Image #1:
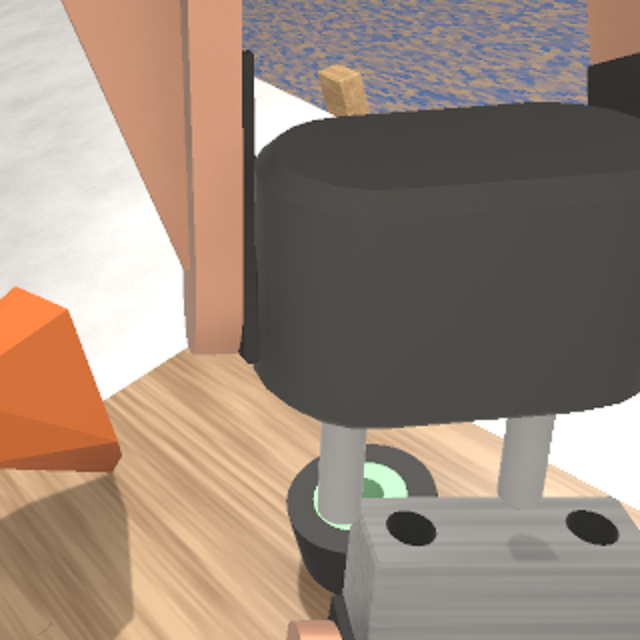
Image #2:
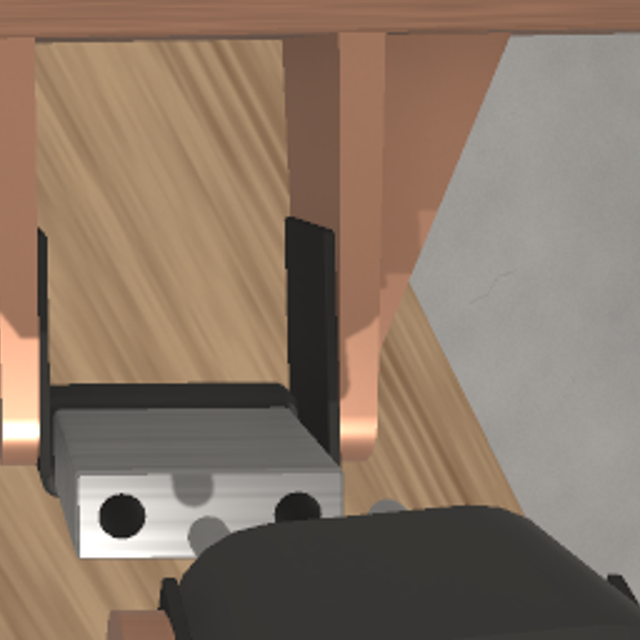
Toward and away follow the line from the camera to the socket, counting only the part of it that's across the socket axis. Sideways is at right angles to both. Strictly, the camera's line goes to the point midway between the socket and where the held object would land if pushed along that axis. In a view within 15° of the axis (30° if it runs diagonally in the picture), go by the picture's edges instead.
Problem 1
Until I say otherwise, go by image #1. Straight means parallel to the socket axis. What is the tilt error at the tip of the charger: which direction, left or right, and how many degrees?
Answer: Right, 2°

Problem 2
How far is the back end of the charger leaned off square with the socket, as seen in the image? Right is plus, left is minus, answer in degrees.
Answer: -2°

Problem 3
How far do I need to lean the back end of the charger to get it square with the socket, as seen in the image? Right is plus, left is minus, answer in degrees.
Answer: 2°

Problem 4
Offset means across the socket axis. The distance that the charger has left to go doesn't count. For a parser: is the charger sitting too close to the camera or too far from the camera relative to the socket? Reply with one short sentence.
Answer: It is too close to the camera.

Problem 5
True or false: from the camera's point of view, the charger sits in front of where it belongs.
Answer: True

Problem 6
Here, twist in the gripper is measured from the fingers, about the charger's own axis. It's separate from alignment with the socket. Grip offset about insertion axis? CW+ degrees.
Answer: -4°

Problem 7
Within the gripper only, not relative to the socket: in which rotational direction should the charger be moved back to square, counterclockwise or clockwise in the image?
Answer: Clockwise

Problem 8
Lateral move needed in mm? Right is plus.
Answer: 7 mm

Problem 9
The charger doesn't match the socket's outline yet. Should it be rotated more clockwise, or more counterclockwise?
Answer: It should be rotated more clockwise.

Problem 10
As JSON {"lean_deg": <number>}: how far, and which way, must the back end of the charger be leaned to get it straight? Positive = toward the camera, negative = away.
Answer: {"lean_deg": -2}

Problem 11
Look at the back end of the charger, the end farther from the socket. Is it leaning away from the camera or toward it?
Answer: Toward it
